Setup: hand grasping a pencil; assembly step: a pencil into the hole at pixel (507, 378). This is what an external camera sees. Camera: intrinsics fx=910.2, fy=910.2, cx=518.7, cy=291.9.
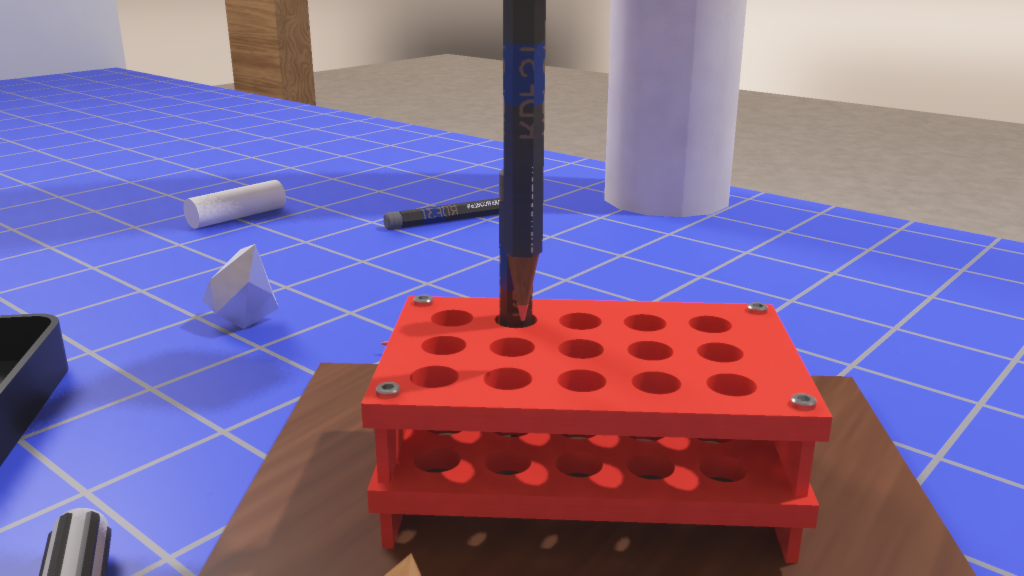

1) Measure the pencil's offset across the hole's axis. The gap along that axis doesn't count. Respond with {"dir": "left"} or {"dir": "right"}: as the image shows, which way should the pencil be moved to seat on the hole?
{"dir": "left"}
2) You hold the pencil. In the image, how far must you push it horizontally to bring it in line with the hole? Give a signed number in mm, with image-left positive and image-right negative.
+3.7 mm
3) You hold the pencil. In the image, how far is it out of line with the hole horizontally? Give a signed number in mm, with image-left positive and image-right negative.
-3.7 mm
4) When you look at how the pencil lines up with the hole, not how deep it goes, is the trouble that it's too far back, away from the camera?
Yes
